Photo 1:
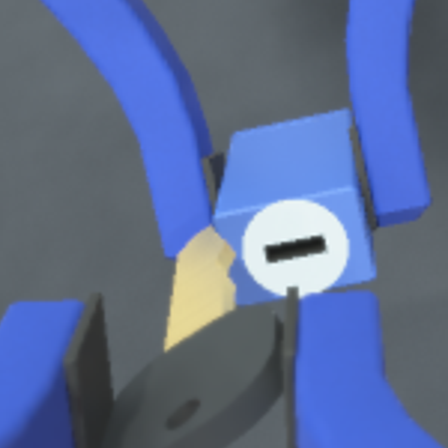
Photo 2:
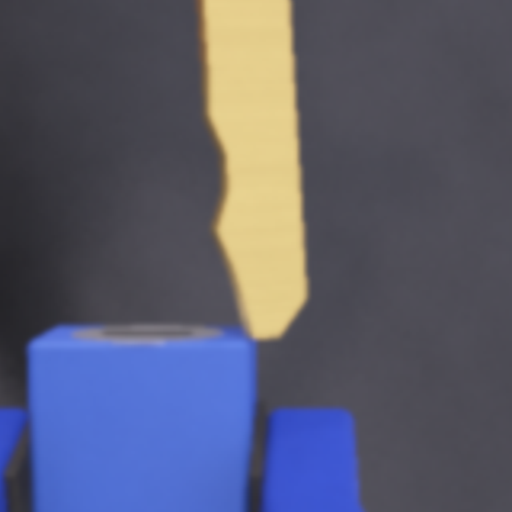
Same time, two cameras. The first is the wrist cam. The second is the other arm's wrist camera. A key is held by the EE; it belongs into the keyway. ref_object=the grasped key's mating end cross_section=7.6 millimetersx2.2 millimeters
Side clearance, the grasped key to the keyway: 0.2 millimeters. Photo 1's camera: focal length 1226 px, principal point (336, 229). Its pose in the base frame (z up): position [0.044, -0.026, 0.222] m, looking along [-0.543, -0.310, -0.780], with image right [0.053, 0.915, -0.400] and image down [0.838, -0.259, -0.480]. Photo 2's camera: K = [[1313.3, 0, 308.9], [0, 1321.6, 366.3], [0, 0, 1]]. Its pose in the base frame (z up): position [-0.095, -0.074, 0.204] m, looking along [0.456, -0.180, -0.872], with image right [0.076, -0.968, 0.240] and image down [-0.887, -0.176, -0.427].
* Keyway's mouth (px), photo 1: (295, 248)
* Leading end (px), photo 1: (208, 235)
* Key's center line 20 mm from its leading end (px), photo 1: (203, 301)
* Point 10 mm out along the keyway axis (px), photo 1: (293, 281)
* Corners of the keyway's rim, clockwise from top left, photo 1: (262, 246), (323, 233), (328, 251), (267, 263)
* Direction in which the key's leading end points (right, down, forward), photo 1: [-0.07, -0.37, 0.93]
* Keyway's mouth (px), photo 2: (147, 333)
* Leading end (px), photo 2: (262, 336)
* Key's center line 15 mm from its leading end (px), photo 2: (251, 159)
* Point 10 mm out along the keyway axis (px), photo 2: (145, 220)
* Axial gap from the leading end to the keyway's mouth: 0.2 mm
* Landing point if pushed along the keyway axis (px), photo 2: (262, 339)
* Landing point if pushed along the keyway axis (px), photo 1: (208, 235)

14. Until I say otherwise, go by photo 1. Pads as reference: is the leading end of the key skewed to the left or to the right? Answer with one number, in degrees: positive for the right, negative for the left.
-3

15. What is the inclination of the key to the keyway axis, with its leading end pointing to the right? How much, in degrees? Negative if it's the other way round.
-3

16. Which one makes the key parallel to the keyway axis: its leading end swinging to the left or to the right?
Right

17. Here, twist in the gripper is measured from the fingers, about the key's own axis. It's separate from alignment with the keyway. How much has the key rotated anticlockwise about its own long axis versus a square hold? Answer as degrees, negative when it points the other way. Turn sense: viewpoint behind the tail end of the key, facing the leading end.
32

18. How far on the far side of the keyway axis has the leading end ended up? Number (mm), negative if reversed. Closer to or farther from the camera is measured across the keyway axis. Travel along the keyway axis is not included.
-0.2

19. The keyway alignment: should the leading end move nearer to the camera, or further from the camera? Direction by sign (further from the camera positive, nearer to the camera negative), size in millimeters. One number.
0.2

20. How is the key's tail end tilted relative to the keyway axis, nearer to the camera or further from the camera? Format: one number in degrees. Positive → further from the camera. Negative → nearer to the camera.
-1

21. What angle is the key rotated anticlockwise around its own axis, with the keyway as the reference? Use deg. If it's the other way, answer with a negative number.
21

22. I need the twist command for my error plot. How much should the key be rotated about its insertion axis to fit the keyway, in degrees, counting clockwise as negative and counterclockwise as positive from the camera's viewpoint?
-21°

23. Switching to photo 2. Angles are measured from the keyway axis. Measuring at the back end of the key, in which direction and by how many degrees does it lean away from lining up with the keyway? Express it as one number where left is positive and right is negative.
+3°

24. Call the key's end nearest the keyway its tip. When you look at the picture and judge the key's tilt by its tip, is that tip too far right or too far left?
The tip is too far right.

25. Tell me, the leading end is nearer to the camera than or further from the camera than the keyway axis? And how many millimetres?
5.1 mm nearer

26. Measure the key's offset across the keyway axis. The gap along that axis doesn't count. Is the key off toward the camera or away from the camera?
toward the camera

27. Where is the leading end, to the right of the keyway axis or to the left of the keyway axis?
Right

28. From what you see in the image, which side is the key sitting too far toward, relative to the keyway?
The right
